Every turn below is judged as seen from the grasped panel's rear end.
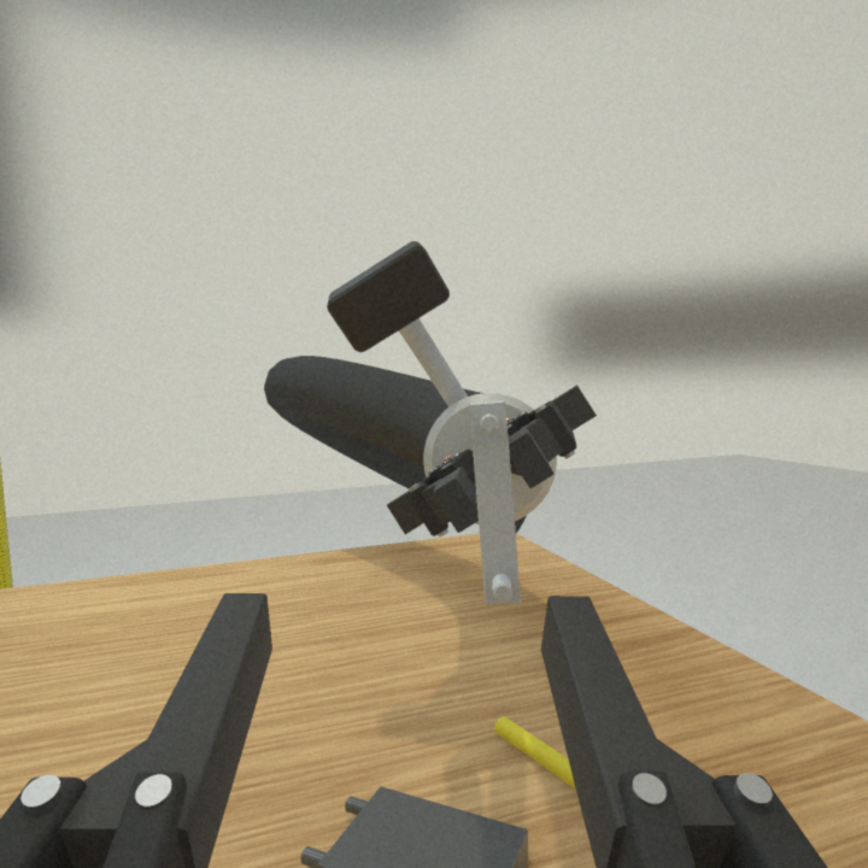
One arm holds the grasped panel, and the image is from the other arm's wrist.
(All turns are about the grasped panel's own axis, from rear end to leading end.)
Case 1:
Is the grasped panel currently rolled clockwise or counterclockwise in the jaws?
Counterclockwise
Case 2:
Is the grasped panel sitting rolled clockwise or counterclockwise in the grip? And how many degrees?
27.8° counterclockwise
